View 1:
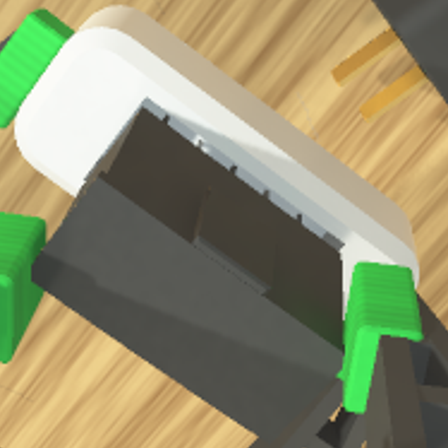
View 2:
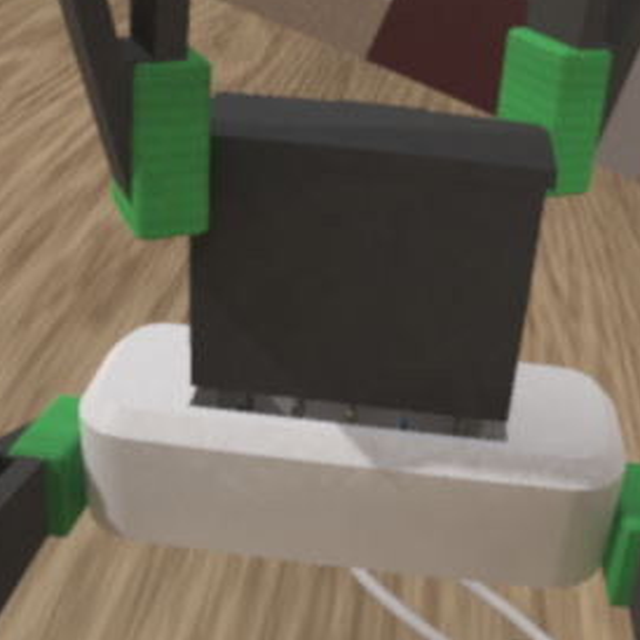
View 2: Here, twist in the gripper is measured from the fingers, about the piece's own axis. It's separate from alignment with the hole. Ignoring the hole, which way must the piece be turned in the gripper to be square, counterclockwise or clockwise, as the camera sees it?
It must be turned counterclockwise in the gripper.

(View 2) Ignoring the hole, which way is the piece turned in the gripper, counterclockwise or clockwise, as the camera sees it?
It's turned clockwise in the gripper.
